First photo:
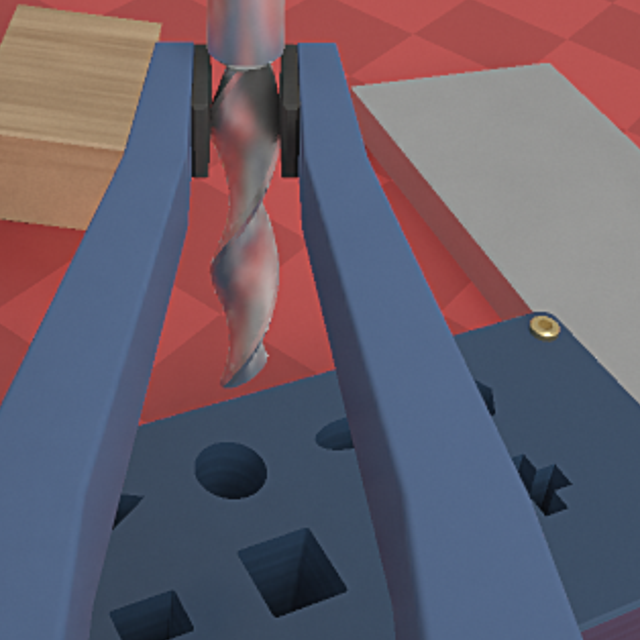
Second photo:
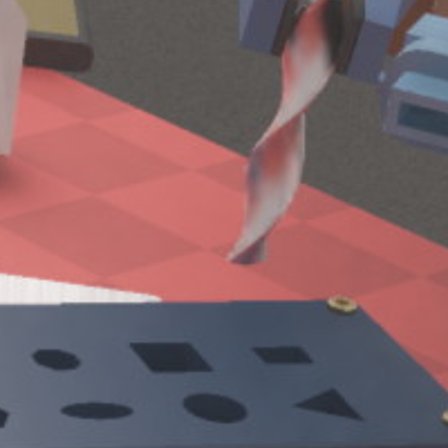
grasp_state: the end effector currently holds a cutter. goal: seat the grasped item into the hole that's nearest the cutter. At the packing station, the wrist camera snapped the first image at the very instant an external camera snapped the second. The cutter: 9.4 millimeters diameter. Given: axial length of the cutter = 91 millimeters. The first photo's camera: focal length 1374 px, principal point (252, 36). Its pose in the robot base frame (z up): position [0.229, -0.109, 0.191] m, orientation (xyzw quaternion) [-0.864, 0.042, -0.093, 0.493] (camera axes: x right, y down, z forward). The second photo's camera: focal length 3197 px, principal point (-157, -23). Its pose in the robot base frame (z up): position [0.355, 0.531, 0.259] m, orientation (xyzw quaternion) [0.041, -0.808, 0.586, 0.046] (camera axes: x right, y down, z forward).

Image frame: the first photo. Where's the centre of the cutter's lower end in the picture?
(243, 369)
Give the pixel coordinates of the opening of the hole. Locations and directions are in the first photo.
(230, 470)
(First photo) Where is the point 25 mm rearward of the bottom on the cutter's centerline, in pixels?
(244, 223)
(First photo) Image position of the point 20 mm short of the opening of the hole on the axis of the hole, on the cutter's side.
(246, 373)
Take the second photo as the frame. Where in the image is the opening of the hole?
(215, 408)
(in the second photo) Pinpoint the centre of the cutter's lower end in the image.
(246, 258)
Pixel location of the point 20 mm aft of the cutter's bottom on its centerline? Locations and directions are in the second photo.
(279, 153)
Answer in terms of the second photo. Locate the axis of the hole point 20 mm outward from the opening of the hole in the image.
(233, 301)
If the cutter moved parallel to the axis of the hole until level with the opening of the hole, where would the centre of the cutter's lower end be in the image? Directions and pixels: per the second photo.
(222, 396)
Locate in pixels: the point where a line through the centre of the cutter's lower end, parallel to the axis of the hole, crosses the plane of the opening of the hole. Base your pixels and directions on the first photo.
(223, 497)
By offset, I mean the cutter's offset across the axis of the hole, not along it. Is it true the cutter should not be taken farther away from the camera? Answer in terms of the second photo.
Yes
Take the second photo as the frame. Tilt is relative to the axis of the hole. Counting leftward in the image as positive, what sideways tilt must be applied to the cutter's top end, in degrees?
6.4°
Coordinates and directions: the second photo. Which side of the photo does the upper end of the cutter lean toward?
The right.
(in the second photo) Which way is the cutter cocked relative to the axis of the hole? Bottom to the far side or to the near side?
Far side
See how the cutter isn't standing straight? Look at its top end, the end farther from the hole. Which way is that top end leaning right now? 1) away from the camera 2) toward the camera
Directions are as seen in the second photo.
2
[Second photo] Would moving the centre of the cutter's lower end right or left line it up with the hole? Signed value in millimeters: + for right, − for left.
-1
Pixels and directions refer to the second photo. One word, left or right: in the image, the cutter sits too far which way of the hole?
right
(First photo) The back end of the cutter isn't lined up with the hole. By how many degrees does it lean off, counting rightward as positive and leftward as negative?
-6.6°
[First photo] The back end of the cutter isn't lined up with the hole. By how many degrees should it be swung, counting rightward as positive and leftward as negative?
+6.6°
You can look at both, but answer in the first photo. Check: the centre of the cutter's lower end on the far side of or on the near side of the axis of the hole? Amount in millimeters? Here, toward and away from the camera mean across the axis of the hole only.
6 mm to the near side
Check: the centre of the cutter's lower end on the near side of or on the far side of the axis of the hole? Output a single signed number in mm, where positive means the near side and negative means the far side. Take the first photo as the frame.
6
